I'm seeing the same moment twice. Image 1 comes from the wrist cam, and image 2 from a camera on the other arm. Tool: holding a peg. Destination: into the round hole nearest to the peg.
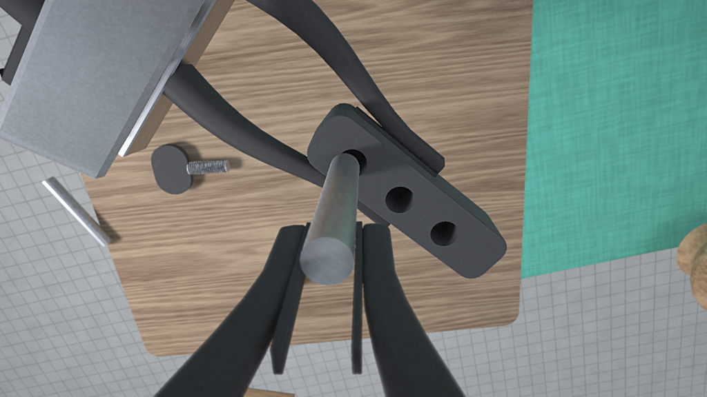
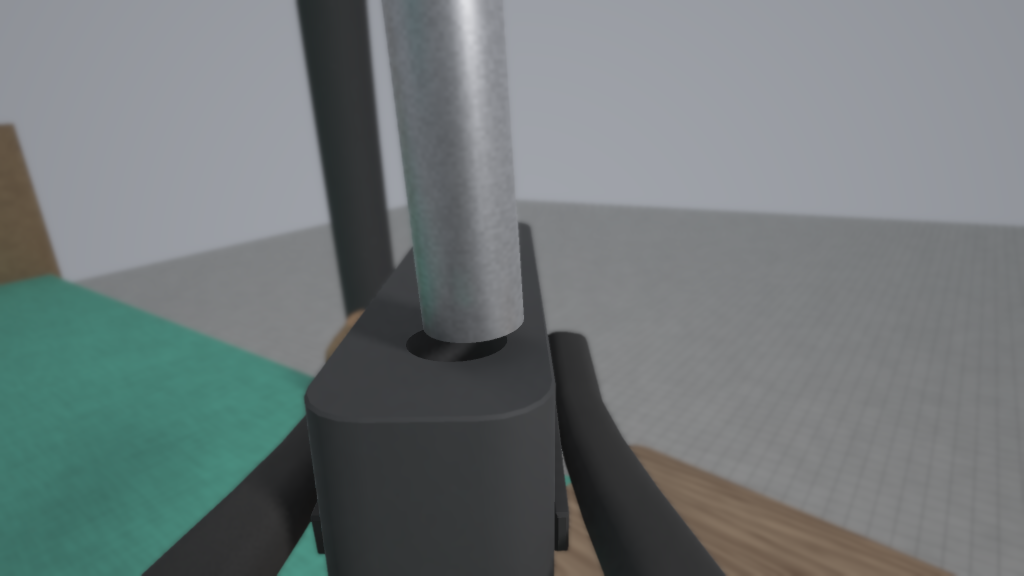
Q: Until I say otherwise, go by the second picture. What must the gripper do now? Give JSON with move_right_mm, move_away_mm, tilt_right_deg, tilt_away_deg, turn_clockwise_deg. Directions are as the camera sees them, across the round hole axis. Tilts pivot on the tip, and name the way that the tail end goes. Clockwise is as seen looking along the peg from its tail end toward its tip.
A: {"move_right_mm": -1.7, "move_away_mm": 1.7, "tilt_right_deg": 3, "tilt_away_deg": 2, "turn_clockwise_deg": 0}
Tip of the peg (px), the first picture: (344, 167)
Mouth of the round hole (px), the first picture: (352, 163)
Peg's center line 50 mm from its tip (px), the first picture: (333, 230)
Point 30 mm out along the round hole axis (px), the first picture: (349, 199)
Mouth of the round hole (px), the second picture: (456, 340)
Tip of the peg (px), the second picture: (473, 321)
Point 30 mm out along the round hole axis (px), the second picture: (440, 9)
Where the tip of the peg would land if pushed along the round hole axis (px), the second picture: (474, 346)
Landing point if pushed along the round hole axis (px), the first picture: (345, 165)

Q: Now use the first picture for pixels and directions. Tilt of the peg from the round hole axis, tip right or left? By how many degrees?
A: Right, 1 deg

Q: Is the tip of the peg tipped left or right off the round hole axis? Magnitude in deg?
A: Right, 1 deg
